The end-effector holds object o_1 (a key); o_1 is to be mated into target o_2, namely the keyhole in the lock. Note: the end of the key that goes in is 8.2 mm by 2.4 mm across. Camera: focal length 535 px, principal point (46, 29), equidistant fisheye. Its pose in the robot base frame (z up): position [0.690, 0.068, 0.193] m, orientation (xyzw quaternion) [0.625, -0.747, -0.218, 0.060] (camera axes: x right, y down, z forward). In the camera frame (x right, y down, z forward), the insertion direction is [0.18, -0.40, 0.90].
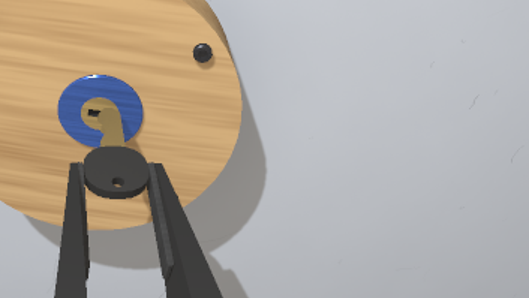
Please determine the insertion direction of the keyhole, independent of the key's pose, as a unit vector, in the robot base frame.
[0.00, 0.00, -1.00]
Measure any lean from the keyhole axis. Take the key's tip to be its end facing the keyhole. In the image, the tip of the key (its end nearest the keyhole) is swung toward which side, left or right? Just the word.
left
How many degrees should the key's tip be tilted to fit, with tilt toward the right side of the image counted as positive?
11°
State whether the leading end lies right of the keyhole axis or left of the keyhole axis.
Right
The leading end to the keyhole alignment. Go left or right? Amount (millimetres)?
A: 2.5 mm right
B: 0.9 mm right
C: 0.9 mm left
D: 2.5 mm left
D
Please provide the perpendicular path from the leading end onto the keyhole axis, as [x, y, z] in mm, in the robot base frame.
[-1.7, 3.2, 0.0]
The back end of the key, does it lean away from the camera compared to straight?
Yes
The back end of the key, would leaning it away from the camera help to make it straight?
No
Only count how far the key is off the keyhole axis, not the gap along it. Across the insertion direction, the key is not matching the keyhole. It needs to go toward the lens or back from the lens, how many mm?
Back from the lens, 2.5 mm.
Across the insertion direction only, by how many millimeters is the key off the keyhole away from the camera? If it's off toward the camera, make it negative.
-2.5 mm
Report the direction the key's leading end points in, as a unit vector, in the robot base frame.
[0.13, 0.15, -0.98]
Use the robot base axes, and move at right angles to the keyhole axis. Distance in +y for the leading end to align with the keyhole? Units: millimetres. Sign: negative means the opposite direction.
3.2
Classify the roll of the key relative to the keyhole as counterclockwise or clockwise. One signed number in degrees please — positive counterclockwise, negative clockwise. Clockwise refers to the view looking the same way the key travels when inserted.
1
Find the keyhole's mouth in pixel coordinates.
(99, 114)
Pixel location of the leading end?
(107, 110)
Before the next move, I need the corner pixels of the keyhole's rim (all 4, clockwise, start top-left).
(88, 109), (112, 112), (111, 119), (87, 115)
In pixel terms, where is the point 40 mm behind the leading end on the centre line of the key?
(118, 190)
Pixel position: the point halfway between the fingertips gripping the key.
(114, 169)
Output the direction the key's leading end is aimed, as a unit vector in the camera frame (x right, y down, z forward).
[0.01, -0.50, 0.87]
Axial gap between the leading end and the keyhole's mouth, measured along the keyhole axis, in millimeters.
0.5 mm
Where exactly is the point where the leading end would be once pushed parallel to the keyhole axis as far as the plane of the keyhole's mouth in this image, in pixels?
(107, 109)
